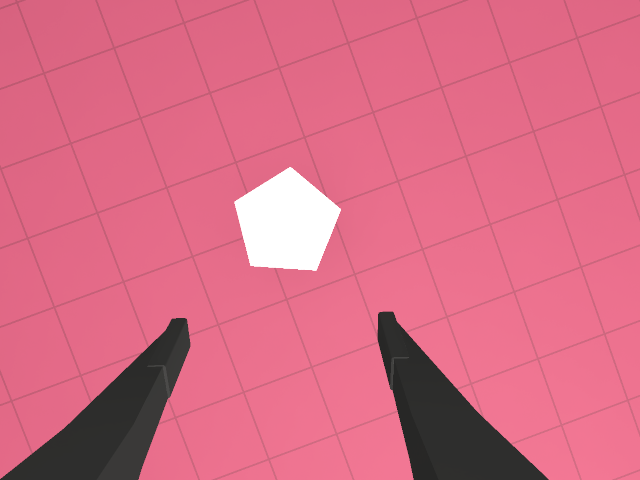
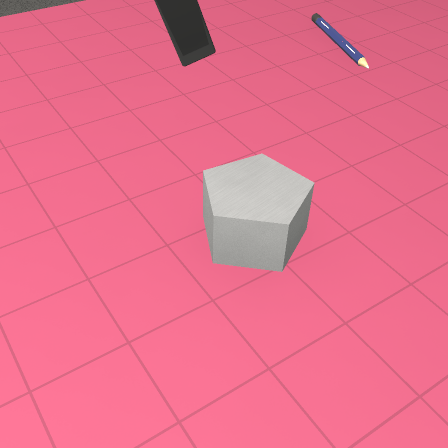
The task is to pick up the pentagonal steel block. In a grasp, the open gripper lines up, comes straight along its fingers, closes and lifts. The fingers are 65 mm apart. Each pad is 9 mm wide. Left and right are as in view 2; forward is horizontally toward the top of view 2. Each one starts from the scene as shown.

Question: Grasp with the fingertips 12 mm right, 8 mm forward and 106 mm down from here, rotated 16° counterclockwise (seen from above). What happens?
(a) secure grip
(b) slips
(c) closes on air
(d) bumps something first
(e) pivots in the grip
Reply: b

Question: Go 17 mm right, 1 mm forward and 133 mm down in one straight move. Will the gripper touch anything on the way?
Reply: Yes.

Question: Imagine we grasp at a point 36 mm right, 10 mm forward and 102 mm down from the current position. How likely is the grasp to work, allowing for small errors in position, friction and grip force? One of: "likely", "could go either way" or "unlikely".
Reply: likely

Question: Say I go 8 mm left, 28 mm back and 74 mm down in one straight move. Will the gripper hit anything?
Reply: No.

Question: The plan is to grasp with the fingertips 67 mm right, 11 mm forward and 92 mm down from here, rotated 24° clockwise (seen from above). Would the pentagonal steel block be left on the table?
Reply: Yes

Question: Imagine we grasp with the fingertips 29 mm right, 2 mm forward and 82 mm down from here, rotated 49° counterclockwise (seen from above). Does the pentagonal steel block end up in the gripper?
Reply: No
